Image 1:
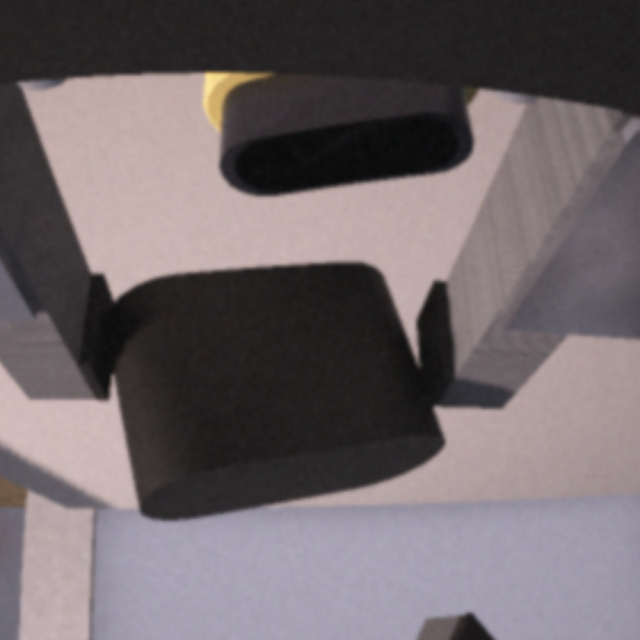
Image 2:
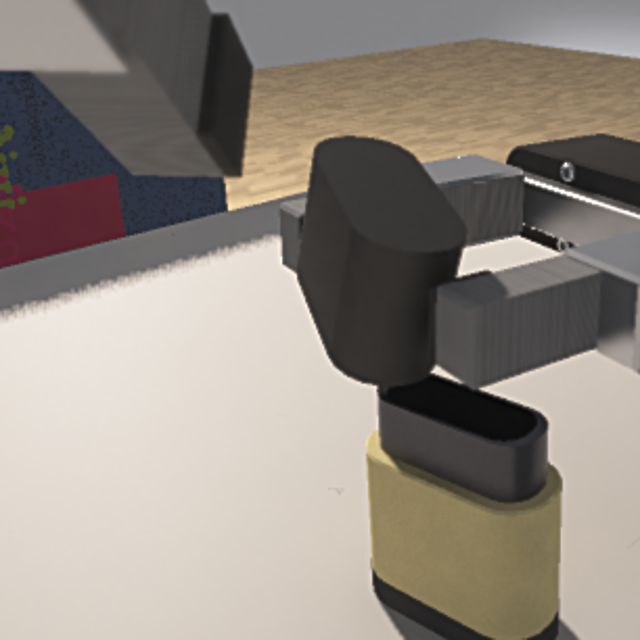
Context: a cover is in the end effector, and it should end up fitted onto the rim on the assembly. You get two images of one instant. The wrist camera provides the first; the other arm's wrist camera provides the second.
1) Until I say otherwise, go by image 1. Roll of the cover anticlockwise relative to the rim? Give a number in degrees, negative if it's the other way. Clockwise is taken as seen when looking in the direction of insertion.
-31
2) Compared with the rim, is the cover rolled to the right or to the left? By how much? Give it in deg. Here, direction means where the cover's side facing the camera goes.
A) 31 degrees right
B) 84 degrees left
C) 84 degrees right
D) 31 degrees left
A
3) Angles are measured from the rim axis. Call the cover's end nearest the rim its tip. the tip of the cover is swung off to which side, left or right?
left
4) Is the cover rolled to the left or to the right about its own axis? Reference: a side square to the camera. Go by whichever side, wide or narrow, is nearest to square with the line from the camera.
right
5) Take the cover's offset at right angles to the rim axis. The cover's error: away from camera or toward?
Away from the camera.
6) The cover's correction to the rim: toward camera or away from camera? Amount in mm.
Toward camera, 13.9 mm.
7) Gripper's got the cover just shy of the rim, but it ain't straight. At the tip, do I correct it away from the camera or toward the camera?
Toward
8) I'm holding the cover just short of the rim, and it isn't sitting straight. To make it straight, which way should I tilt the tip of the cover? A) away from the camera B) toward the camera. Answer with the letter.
B
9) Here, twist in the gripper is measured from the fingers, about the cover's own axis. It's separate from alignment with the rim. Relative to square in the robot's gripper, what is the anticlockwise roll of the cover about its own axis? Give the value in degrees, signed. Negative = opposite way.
-12
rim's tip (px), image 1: (345, 156)
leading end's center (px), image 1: (249, 305)
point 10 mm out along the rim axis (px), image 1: (348, 204)
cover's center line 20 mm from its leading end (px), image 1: (279, 408)
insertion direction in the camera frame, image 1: [0.00, -0.96, 0.27]
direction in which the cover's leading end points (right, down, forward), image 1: [-0.25, -0.91, 0.34]
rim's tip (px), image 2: (459, 405)
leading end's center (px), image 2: (363, 314)
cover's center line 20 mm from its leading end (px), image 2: (377, 238)
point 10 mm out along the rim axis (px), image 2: (459, 367)
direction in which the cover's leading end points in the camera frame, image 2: [-0.21, 0.86, 0.46]
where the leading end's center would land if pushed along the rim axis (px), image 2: (367, 398)
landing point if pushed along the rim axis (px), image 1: (251, 203)
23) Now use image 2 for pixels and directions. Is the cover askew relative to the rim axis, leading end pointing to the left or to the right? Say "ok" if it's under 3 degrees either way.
left
